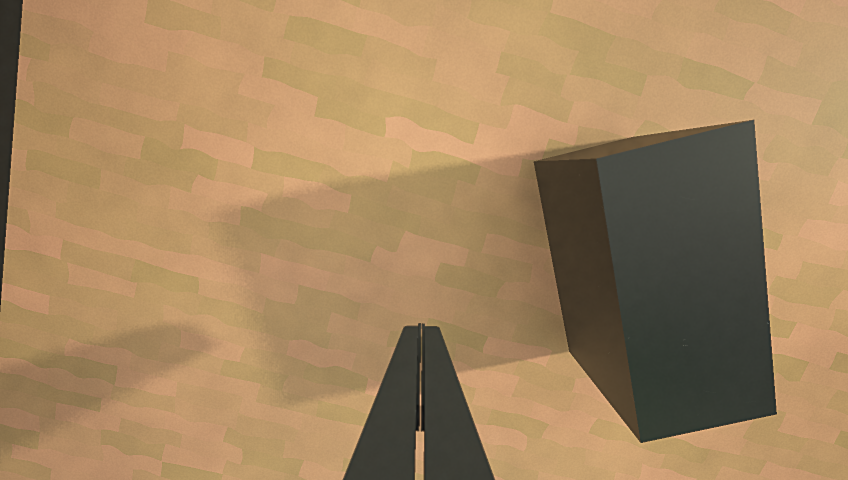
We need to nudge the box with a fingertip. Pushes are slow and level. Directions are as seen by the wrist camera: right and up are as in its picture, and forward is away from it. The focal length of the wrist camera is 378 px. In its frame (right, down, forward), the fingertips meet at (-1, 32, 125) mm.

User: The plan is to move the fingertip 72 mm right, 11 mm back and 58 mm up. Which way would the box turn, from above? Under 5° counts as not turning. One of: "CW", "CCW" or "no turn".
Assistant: CW

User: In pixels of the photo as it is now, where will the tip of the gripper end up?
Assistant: (661, 152)

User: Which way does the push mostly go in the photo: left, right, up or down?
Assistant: right

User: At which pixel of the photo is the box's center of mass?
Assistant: (635, 267)

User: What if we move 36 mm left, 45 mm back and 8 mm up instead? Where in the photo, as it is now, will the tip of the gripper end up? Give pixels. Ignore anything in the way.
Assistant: (250, 355)

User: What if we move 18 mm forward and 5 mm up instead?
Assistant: (421, 310)

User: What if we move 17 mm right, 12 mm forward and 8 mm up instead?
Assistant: (468, 307)

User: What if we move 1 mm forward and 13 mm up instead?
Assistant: (421, 297)
